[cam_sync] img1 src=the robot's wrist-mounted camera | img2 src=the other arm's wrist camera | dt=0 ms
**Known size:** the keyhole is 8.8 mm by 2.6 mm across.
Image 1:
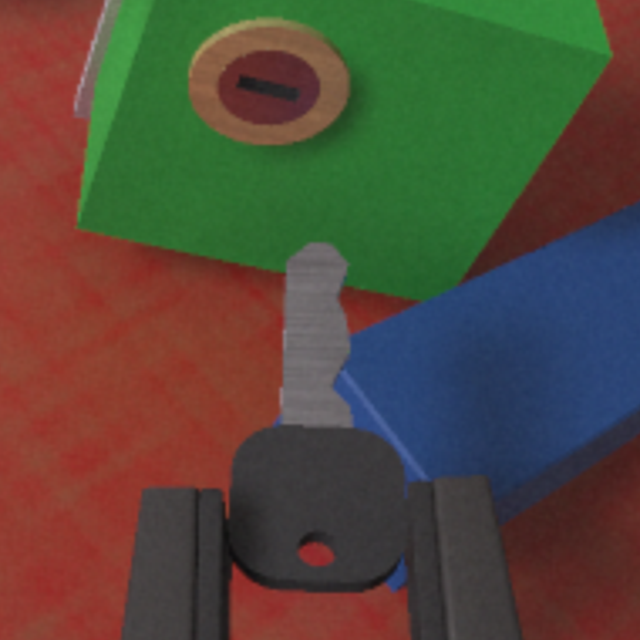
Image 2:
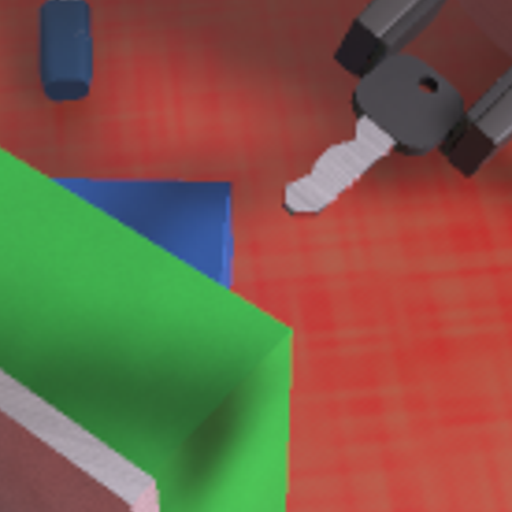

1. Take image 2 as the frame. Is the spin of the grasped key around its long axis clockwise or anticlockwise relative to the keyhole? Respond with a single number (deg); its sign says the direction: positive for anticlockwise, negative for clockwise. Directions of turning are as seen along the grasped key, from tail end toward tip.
16
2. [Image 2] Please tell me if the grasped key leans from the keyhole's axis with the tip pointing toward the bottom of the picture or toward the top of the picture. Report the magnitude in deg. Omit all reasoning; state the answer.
Up, 2°
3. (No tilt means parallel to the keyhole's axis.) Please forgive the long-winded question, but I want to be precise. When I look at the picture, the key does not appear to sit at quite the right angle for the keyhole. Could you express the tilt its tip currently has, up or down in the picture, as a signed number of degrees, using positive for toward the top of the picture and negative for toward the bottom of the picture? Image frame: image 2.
+2°
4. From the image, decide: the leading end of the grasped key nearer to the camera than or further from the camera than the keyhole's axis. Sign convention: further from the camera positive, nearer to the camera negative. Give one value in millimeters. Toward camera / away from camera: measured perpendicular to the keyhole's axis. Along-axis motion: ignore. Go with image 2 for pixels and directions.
0
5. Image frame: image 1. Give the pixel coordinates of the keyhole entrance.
(268, 88)
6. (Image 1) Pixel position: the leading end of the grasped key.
(319, 247)
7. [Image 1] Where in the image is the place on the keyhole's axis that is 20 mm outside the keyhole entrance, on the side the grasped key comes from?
(269, 196)
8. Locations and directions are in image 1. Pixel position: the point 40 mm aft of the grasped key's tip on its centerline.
(316, 549)
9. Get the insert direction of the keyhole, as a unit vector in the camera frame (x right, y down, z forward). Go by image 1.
[0.00, -0.72, 0.69]
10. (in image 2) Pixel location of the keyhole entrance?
(207, 338)
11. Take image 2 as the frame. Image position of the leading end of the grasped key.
(288, 209)
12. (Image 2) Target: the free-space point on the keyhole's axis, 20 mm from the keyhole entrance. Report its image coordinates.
(281, 266)
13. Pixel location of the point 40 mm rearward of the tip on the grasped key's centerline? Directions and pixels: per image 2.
(423, 90)
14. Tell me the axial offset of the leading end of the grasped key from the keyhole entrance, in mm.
29 mm
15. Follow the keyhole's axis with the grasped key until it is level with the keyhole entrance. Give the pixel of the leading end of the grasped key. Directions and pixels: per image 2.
(181, 312)
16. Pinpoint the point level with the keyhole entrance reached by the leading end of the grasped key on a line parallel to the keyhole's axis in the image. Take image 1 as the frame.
(313, 83)
